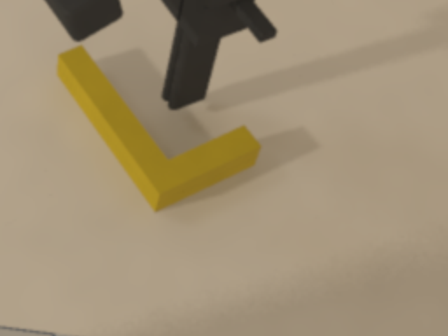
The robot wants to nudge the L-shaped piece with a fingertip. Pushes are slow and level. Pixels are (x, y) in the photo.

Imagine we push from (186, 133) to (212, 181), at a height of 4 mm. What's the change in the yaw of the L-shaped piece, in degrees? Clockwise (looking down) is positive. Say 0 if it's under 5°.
11
